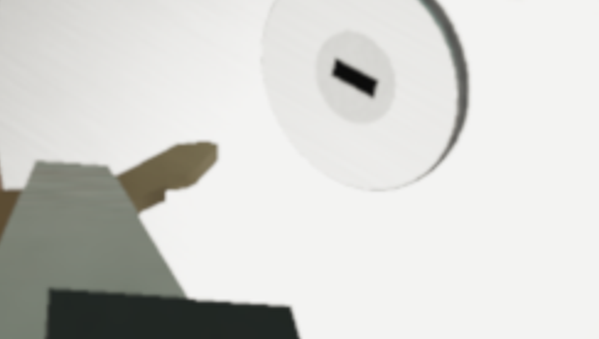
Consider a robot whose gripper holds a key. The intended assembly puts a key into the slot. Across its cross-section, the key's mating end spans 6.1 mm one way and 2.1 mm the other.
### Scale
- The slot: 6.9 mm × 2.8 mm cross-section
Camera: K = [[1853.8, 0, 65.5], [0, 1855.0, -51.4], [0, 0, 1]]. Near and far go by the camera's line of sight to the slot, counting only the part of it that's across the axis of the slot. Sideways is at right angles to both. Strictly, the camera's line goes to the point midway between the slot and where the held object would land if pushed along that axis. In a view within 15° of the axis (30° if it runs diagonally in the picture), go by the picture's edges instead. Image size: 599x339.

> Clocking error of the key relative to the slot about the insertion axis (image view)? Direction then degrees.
CCW 11.4 deg
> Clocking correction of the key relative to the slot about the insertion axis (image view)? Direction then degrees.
CW 11.4 deg
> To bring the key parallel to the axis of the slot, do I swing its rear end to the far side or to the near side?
Near side
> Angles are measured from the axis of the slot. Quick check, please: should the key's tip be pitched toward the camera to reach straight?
No
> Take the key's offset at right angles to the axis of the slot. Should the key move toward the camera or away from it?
away
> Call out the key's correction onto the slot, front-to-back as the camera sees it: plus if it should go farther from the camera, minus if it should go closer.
+1 mm
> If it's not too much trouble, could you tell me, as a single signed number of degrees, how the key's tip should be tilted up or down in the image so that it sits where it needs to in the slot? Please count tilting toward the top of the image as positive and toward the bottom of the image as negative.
-3.2°
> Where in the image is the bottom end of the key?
(213, 149)
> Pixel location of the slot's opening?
(354, 77)
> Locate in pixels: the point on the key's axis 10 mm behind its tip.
(156, 180)
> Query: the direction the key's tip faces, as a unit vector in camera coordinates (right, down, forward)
[0.68, -0.27, 0.68]
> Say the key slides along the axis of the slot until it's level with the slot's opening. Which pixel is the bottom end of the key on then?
(365, 82)
